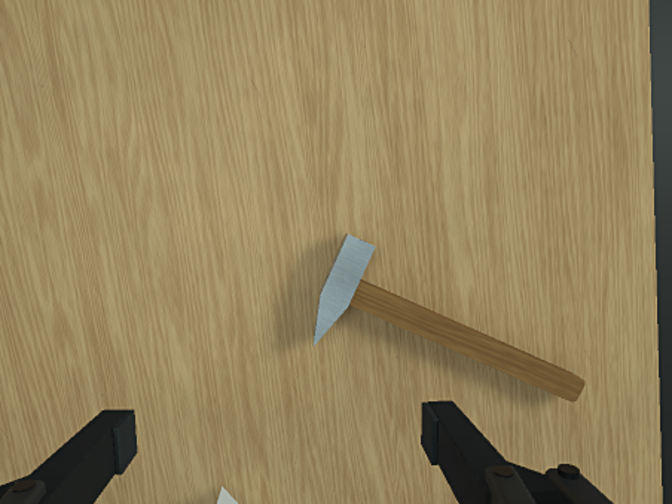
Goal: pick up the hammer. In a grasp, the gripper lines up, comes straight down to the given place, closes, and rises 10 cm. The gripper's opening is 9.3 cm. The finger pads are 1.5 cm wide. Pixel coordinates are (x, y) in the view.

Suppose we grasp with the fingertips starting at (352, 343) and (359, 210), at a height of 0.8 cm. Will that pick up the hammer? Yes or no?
Yes
